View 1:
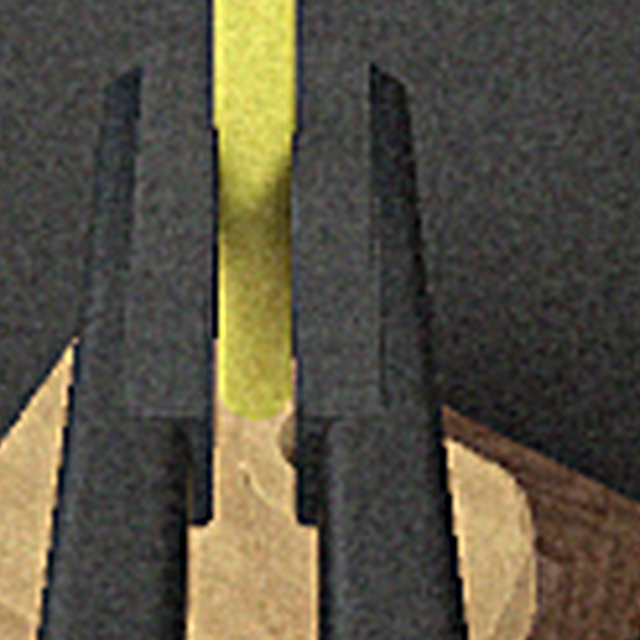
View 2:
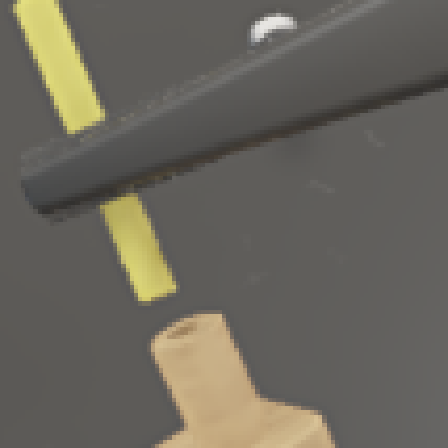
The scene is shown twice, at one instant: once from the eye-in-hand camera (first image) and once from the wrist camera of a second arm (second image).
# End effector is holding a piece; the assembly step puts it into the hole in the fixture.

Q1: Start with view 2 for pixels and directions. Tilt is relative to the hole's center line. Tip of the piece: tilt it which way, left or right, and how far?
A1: 2° to the right
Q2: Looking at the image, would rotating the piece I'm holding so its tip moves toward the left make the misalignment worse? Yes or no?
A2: Yes
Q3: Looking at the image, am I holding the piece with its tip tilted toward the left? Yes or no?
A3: Yes
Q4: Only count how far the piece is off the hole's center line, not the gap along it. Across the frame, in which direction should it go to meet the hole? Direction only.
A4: right
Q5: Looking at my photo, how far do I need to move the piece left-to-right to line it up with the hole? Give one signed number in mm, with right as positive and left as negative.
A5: +1.3 mm
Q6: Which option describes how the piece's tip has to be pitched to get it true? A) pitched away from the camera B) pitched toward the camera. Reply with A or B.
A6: A
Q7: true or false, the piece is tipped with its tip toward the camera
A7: true
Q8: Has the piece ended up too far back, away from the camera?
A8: No
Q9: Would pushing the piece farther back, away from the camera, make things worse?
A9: No
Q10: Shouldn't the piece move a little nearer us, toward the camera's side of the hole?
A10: No
